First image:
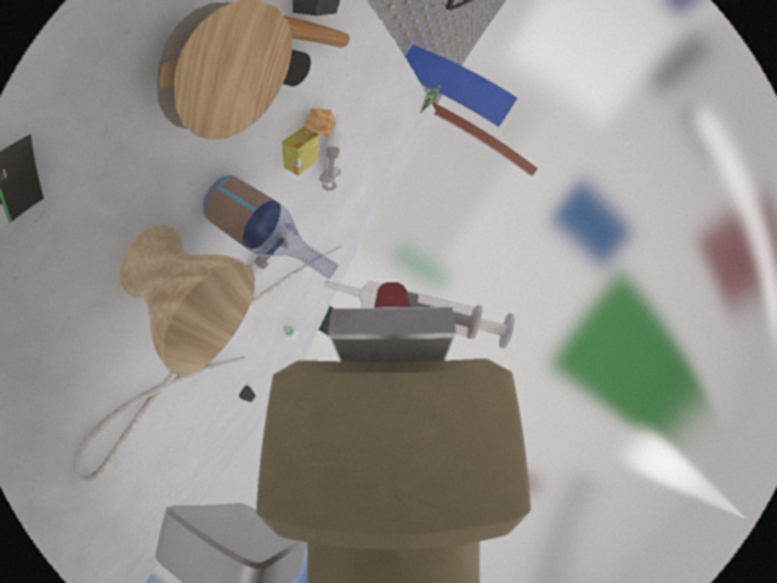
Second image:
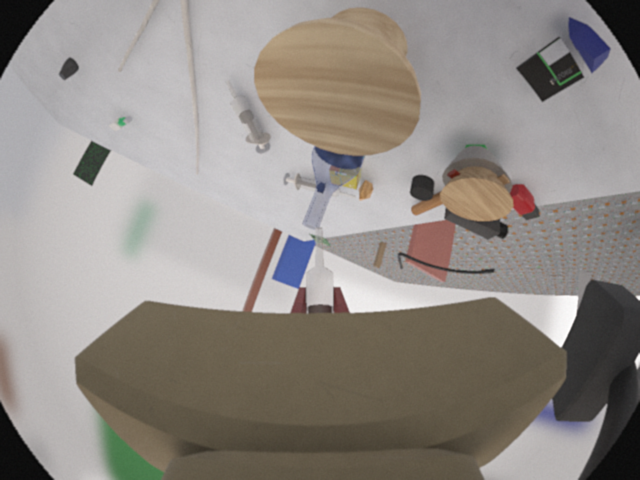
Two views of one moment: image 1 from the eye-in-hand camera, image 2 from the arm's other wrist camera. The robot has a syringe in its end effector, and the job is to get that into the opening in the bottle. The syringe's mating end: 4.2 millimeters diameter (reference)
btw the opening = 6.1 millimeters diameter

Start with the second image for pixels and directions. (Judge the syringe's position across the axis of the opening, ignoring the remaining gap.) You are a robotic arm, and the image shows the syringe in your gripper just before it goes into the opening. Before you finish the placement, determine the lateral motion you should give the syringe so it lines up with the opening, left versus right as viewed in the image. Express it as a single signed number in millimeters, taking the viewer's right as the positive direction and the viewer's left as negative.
-4.4 mm
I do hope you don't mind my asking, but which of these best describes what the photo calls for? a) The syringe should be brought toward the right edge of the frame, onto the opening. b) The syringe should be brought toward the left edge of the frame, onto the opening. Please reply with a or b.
b
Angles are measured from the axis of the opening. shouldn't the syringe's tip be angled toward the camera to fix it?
no
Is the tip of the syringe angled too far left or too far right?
Too far left
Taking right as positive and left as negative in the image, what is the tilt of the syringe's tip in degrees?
-21°
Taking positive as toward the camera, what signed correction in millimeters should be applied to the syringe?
-11.9 mm
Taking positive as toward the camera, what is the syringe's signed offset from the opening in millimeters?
+11.9 mm
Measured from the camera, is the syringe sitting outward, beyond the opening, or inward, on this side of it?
Inward
